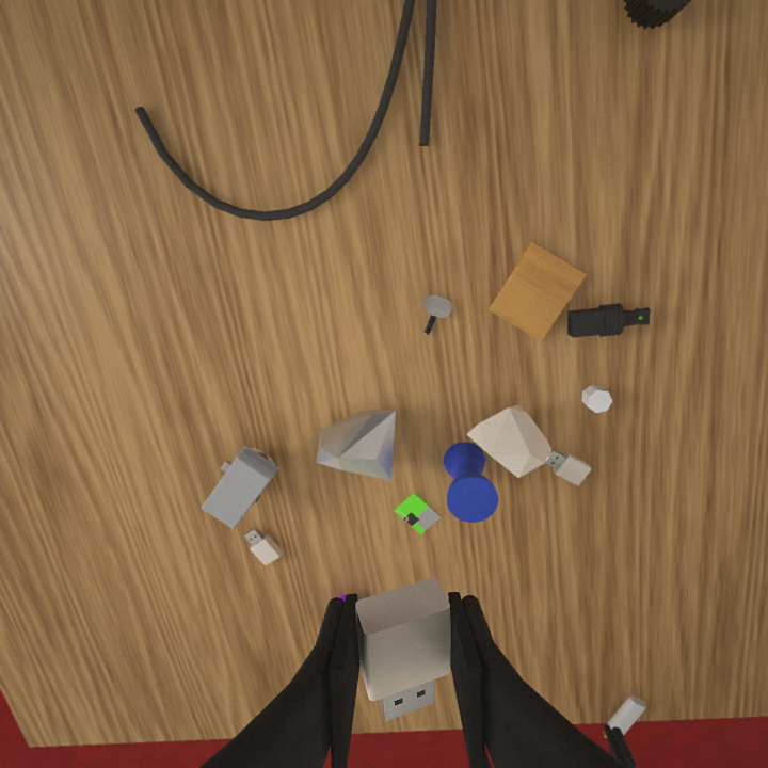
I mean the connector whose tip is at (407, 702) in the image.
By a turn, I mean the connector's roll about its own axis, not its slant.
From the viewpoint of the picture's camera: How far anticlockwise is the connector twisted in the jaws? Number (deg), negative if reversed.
18.1
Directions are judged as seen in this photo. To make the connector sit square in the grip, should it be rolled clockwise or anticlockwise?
Clockwise
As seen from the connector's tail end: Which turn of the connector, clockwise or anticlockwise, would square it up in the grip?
Clockwise
